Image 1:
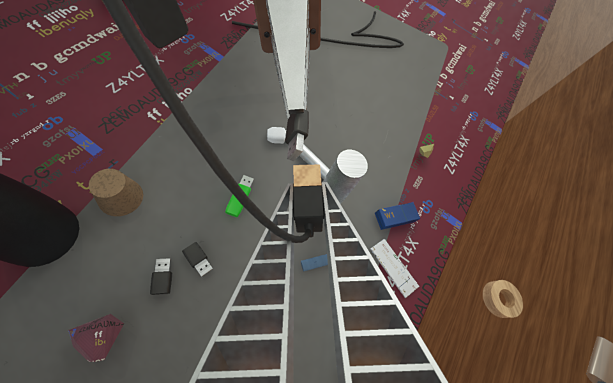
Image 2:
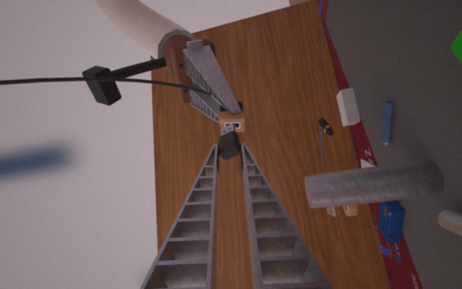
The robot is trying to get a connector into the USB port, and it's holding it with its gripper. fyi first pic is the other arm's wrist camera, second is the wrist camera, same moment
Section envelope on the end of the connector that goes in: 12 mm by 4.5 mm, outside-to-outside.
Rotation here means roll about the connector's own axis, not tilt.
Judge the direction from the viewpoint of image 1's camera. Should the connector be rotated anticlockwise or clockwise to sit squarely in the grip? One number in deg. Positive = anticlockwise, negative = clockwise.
30.5
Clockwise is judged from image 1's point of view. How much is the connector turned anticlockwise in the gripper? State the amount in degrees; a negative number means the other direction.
-30.5
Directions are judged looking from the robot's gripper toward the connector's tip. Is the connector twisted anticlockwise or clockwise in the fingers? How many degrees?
30.5° anticlockwise
